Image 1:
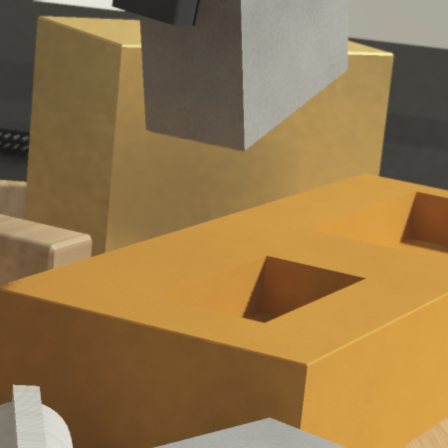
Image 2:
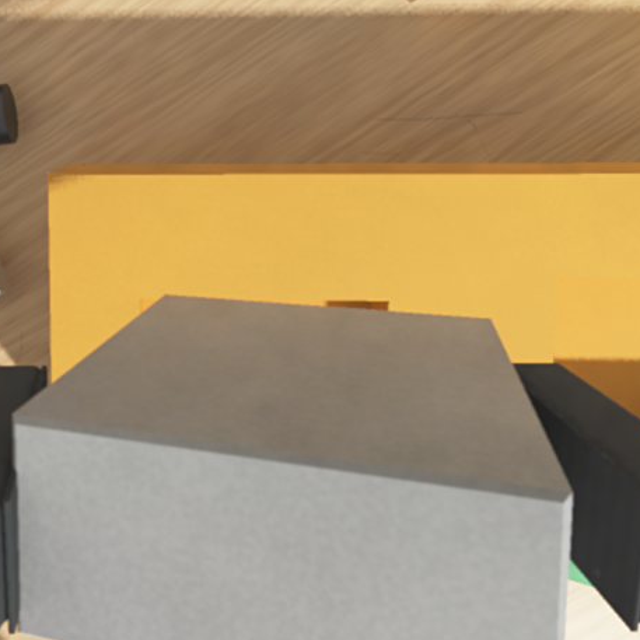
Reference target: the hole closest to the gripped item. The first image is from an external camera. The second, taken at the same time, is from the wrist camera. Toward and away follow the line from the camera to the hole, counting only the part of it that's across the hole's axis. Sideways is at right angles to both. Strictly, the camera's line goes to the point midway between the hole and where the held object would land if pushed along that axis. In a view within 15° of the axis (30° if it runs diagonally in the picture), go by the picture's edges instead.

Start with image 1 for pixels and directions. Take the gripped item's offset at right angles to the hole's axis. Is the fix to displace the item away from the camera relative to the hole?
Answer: No

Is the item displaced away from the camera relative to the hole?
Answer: Yes

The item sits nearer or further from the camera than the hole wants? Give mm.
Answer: Further, 8.4 mm.

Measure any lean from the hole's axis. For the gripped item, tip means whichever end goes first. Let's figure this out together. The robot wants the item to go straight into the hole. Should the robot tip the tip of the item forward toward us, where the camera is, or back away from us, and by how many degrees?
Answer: Forward toward us, 14 degrees.

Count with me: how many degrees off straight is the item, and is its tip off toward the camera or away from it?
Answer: 14 degrees, away from the camera.

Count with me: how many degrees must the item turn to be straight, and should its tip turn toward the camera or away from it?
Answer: 14 degrees, toward the camera.

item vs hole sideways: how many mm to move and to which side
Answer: 7.6 mm, right

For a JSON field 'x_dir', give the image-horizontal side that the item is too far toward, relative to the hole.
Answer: left

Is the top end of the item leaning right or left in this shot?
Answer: Left.

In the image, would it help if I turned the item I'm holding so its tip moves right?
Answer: No

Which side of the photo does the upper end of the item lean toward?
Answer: The left.
